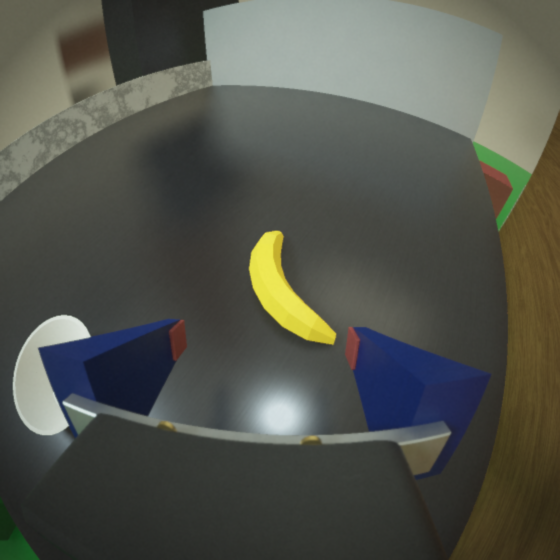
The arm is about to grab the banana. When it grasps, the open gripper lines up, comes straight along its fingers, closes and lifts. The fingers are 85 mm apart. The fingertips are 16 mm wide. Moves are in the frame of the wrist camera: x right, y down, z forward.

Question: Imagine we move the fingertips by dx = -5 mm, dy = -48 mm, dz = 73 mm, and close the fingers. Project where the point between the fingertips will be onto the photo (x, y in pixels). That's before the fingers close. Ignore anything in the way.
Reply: (263, 257)

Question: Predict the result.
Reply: The fingers miss it, and close on air.

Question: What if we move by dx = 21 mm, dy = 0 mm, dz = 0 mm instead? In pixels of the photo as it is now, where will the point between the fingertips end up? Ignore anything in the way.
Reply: (306, 338)

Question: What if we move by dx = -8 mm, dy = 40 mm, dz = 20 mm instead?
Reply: (255, 392)
